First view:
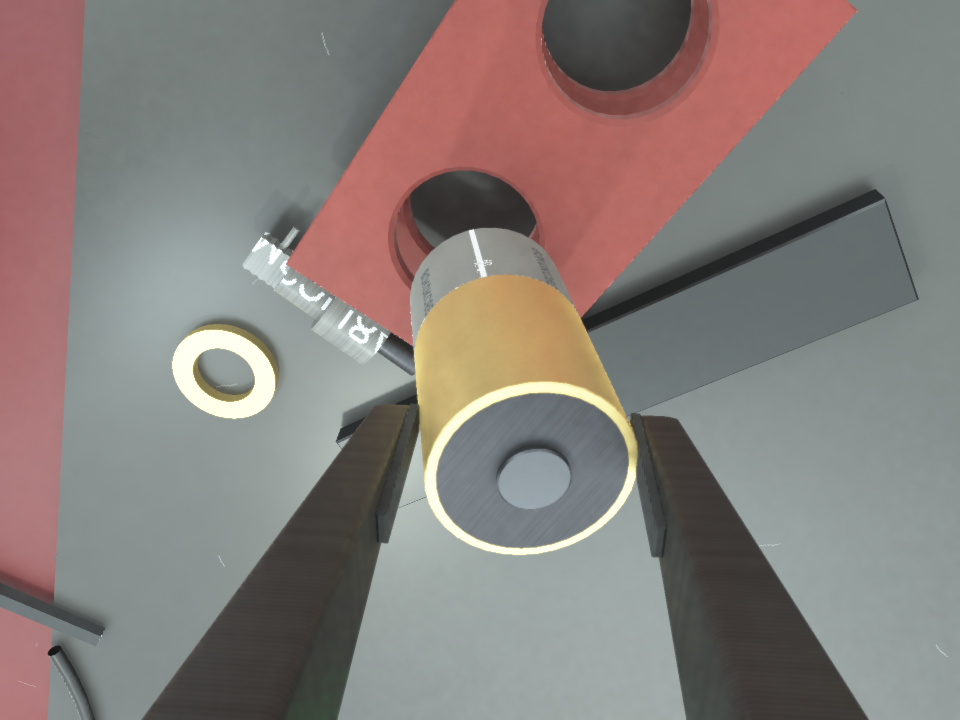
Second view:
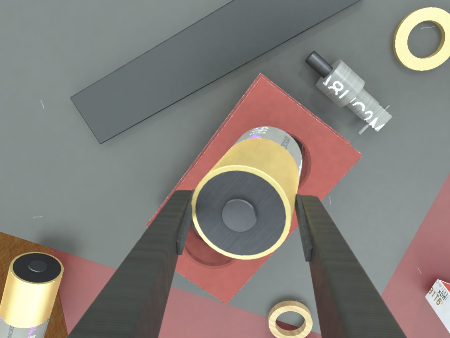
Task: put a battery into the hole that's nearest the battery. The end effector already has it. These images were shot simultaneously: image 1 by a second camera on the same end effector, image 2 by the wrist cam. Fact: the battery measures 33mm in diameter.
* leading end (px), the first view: (486, 299)
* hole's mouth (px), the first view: (465, 244)
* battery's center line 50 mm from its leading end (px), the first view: (522, 433)
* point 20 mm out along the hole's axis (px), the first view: (457, 280)
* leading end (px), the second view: (266, 160)
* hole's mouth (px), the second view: (275, 165)
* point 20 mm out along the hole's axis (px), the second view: (278, 178)
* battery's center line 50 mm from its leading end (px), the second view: (245, 201)
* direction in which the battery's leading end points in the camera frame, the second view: [0.24, -0.30, 0.92]
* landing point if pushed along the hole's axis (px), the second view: (265, 152)
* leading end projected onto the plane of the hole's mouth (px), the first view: (490, 271)
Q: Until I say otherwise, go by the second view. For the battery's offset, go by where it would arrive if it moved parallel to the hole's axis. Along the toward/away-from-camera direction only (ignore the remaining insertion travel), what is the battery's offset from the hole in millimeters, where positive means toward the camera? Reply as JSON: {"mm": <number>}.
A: {"mm": 7.6}
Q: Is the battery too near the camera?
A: Yes
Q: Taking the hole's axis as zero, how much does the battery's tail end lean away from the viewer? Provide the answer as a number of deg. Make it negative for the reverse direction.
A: -2.2
